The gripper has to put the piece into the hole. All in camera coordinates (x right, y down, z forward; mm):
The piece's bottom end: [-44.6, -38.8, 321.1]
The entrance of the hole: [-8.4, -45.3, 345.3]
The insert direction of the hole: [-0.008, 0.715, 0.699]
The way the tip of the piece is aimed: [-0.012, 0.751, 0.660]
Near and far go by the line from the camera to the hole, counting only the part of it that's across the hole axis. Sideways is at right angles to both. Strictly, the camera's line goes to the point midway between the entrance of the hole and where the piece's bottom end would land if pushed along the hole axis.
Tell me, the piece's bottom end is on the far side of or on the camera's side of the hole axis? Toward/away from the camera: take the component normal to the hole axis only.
camera's side
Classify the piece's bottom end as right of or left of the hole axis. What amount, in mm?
38.2 mm left
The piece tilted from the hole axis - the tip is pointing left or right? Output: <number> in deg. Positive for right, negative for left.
0
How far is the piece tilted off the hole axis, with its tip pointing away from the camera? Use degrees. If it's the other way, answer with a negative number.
-3
